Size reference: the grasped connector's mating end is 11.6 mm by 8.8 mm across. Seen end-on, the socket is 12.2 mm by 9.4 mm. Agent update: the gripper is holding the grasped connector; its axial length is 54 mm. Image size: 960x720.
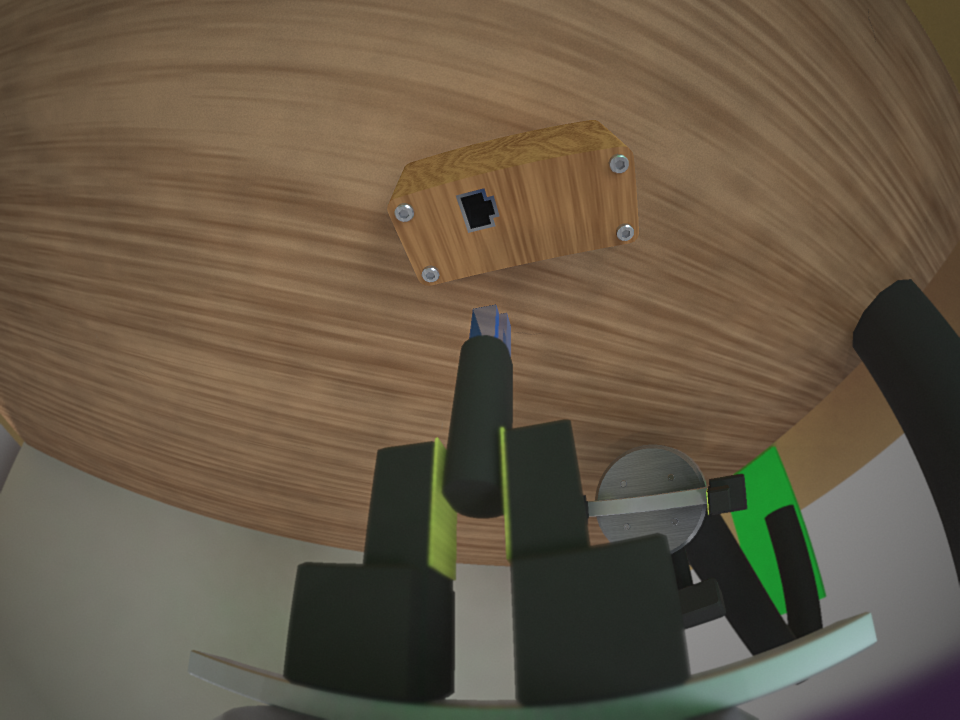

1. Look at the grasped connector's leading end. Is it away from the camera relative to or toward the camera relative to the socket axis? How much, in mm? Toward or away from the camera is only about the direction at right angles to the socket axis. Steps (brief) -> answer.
Tip at (489,322), socket at (476,211)
Gap along the axis ≈ 37.4 mm
Pushed straight in, it lands at (486,252)
Its miss has a component of 41.9 px away from the camera
Scale that way ≈ 2.55 px/mm
Offset = 41.9 / 2.55 = 16.4 mm
So: away, 16.4 mm

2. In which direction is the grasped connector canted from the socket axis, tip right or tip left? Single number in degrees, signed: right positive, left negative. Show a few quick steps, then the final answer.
Tip at (489,322)
50 mm back along its center line: (478,480)
If it were straight, that would be at (496,488)
The difference has a component of 18.2 px left
At about 5.05 px/mm, that's 18.2 / 5.05 = 3.6 mm
Its rear end leans asin(3.6 / 50) = 4° that way, so its tip points right
So: +4

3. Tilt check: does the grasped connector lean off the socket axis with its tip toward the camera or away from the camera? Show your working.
If it were straight, the grasped connector would be seen about 41° from end-on
It's seen about 38° from end-on
Its rear end leans 41 - 38 = 3° toward the camera, so its tip points away from the camera
So: away

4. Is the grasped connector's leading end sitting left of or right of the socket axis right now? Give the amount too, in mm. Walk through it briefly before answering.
Tip at (489,322), socket at (476,211)
Gap along the axis ≈ 37.4 mm
Pushed straight in, it lands at (486,252)
Its miss has a component of 9.1 px right
Scale that way ≈ 2.95 px/mm
Offset = 9.1 / 2.95 = 3.1 mm
So: right, 3.1 mm
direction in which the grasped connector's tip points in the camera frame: [0.06, -0.68, 0.73]
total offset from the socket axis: 16.7 mm
